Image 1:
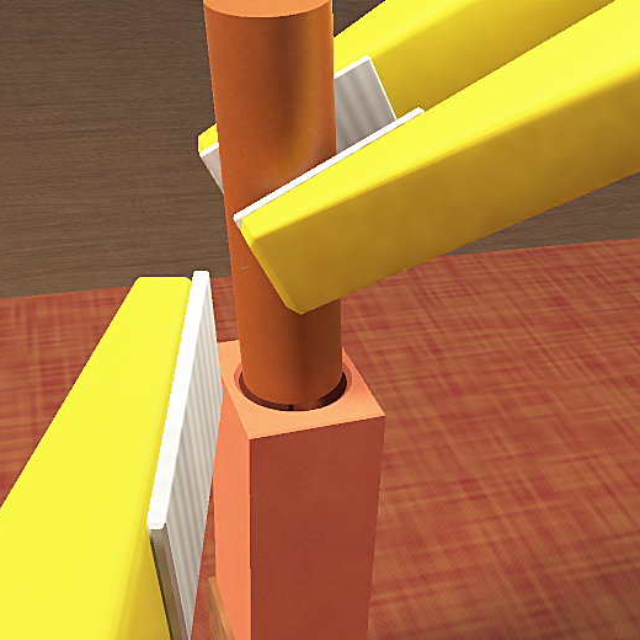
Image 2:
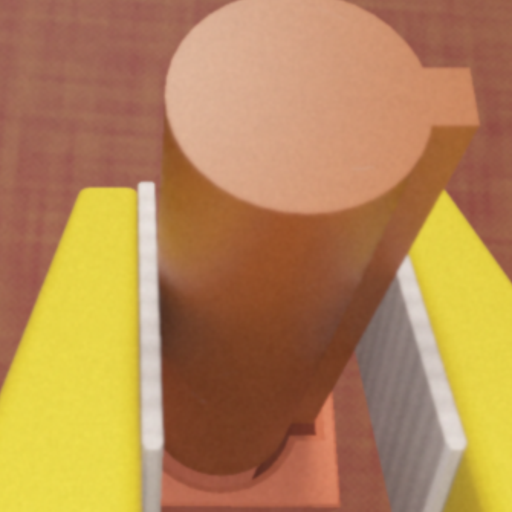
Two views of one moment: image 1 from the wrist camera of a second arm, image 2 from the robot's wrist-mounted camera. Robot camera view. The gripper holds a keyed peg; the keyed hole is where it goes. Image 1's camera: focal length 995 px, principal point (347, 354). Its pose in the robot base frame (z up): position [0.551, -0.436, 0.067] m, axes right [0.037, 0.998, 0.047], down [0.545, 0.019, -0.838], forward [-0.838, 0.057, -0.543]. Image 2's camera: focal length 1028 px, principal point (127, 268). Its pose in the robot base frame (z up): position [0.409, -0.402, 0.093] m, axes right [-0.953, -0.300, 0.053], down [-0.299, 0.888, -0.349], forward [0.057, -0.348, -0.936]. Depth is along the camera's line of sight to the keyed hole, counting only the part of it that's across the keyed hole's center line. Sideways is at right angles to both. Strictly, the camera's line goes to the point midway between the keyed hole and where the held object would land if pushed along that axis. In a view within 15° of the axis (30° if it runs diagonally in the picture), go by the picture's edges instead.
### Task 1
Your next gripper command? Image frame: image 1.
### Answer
Swing the keyed peg's upper end 4 degrees right and 4 degrees away from the camera, pivoting on its tip. Then slide it straight in.
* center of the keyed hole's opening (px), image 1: (293, 376)
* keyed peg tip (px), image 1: (292, 372)
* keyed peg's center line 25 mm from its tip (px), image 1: (284, 255)
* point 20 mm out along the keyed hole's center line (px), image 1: (295, 281)
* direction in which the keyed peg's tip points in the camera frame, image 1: [0.02, 0.79, 0.61]
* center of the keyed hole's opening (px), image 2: (217, 408)
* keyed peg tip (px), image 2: (218, 405)
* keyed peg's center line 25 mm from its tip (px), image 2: (237, 332)
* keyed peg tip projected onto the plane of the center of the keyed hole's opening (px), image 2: (217, 407)
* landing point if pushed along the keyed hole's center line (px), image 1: (292, 376)
